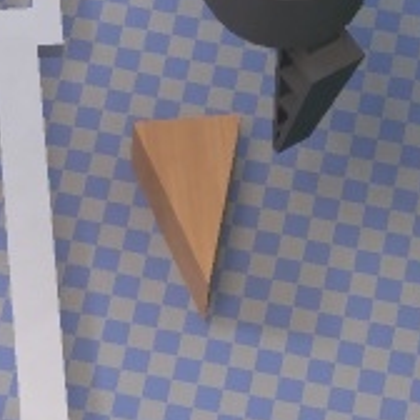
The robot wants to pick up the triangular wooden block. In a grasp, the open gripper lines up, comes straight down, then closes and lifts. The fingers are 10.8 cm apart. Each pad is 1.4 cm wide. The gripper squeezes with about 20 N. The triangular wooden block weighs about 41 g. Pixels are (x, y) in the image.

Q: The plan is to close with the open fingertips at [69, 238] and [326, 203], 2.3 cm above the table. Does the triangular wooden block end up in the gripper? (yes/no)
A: yes
